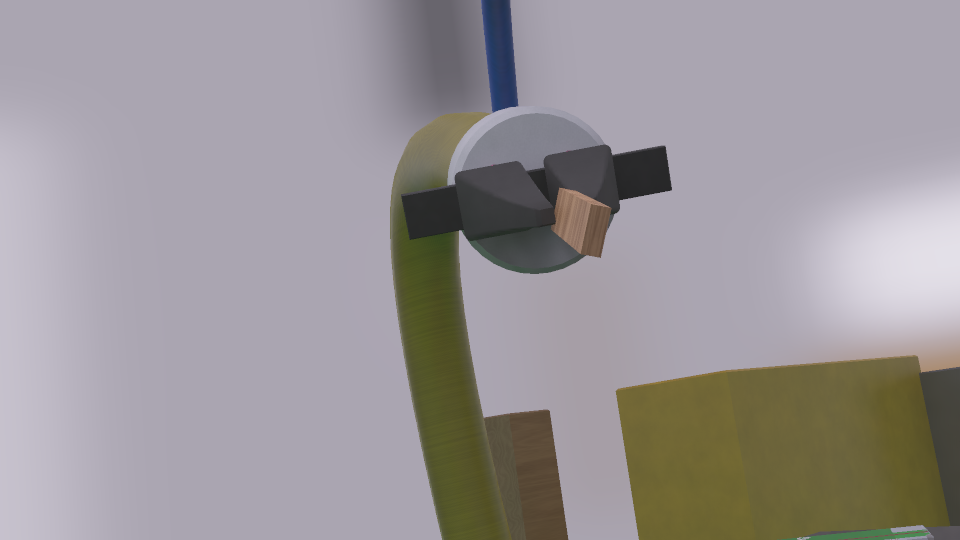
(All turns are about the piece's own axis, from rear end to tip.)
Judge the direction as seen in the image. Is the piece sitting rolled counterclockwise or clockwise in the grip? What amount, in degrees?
Clockwise, 21°

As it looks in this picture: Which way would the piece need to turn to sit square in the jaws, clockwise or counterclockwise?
Counterclockwise

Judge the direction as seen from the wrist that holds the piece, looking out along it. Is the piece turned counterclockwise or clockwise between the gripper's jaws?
Counterclockwise
